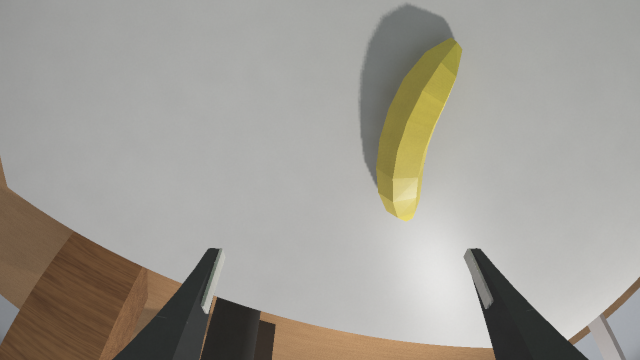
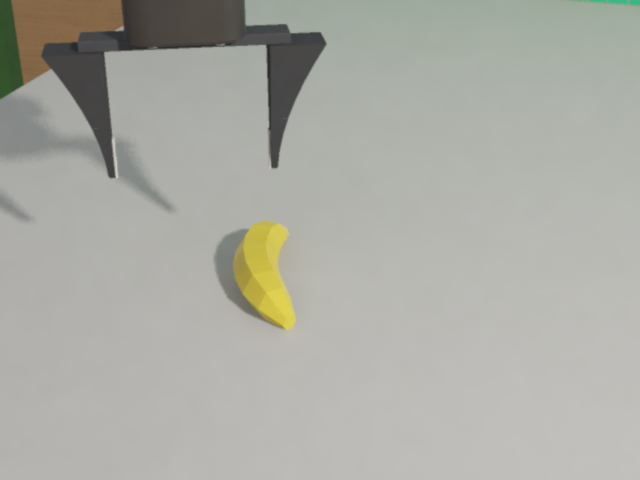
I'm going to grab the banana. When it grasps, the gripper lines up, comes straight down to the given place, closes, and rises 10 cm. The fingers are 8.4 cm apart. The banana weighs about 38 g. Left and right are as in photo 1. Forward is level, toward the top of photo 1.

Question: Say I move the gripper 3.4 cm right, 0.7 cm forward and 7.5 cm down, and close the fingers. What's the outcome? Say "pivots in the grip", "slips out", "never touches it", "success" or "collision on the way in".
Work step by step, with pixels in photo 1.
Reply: Open fingertips: (325, 138) and (470, 144)
Their height above the table: 0.5 cm
Way in: clear.
The fingers overlap it by 1.8 cm from their tips.
Width at the pads: 2.6 cm
Once gripped, the pads press on it head-on.
Weight: about 38 g
Center of mass: (411, 142), 0.1 cm horizontally from the middle of where it's gripped
The pads can hold that.
Answer: success

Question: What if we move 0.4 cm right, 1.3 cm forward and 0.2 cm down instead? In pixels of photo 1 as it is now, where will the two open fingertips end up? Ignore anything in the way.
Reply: (229, 220) and (484, 221)

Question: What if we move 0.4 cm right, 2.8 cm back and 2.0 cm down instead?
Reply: (258, 262) and (439, 261)

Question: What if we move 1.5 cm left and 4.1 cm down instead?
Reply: (217, 184) and (402, 187)

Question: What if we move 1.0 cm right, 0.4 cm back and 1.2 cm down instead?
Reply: (259, 236) and (472, 234)

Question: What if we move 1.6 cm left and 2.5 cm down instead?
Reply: (204, 206) and (409, 210)

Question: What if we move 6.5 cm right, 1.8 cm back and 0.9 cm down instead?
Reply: (402, 268) and (553, 253)

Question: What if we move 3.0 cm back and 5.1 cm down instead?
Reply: (260, 220) and (415, 222)

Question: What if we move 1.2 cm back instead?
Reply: (231, 274) and (455, 273)
